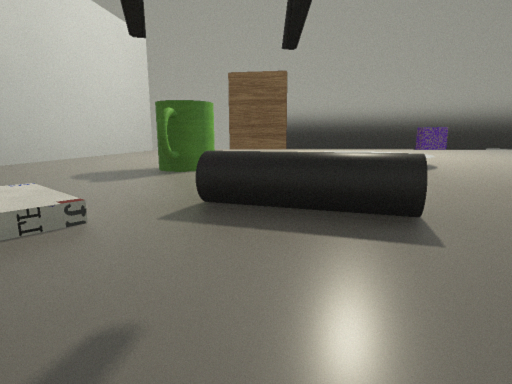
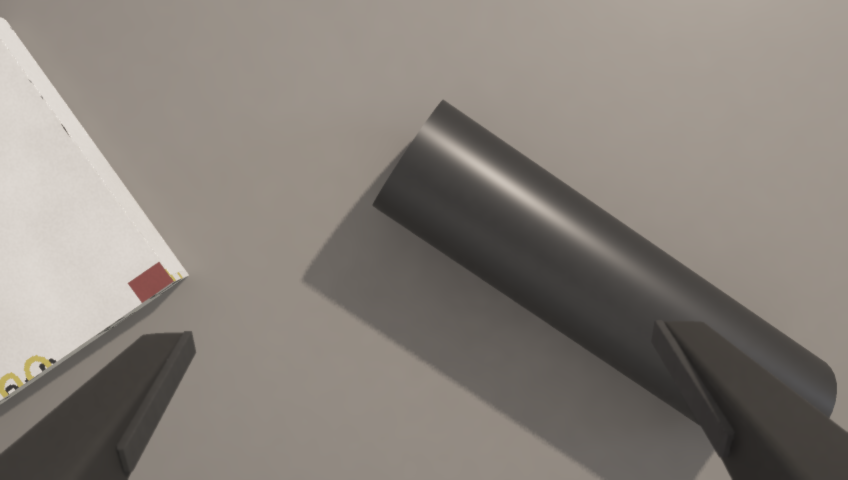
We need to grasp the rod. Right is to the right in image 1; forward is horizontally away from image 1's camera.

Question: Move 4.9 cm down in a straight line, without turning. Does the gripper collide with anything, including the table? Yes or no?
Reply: No
